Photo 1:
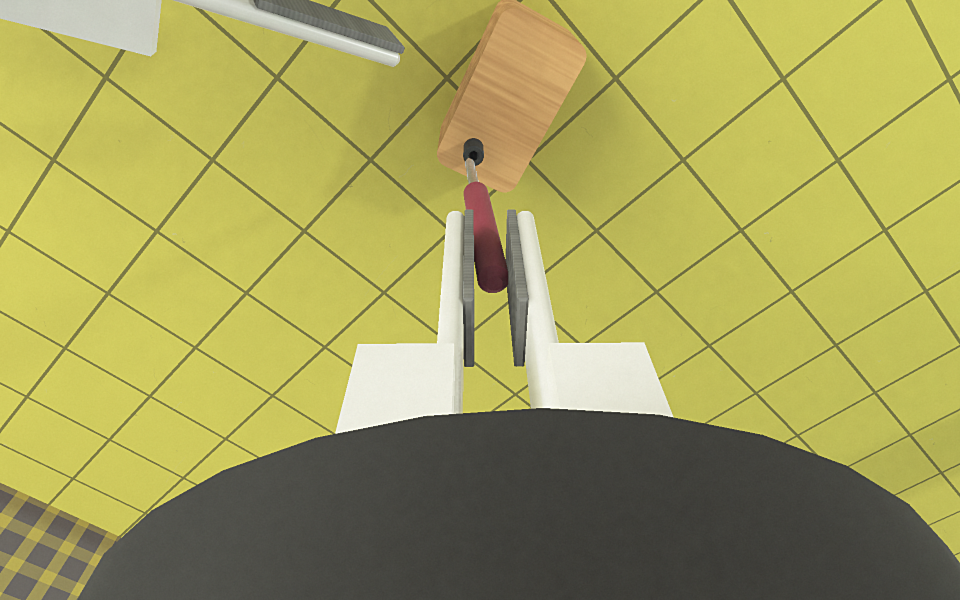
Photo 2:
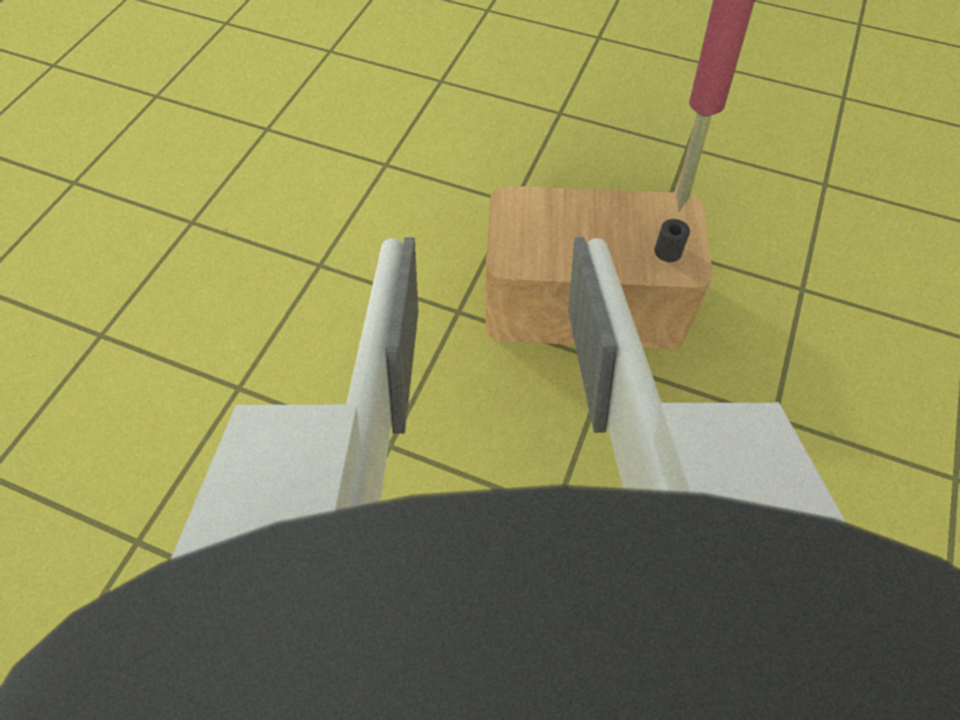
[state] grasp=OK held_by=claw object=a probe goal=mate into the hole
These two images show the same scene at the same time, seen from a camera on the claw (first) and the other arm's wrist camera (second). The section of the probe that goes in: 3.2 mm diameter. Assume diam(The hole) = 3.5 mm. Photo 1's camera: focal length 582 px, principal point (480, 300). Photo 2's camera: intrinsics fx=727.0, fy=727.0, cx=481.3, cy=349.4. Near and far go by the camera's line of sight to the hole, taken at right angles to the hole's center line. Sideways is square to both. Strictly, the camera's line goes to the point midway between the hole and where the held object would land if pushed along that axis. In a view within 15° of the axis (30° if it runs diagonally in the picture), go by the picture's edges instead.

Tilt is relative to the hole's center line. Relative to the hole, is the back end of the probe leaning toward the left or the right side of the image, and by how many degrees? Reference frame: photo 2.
Toward the left side, 3 degrees
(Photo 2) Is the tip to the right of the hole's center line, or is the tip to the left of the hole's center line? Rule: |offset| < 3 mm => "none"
none
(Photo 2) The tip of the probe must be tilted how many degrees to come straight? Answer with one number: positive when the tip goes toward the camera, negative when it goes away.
-3°
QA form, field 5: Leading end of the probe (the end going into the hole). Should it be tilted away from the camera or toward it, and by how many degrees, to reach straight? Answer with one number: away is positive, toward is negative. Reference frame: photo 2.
3°
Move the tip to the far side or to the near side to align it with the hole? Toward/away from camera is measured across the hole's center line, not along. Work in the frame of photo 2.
Far side
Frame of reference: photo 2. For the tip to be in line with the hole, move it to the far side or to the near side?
Far side
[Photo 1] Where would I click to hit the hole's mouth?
(473, 156)
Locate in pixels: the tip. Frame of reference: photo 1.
(468, 158)
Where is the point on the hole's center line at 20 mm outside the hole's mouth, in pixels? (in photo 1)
(473, 177)
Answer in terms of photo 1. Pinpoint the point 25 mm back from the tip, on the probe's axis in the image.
(474, 186)
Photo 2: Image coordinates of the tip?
(679, 210)
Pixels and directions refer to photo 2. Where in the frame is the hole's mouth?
(675, 228)
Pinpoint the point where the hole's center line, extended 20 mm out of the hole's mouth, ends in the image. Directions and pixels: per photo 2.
(695, 171)
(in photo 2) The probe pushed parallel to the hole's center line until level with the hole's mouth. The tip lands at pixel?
(670, 236)
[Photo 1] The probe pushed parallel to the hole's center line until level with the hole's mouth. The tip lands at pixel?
(468, 149)
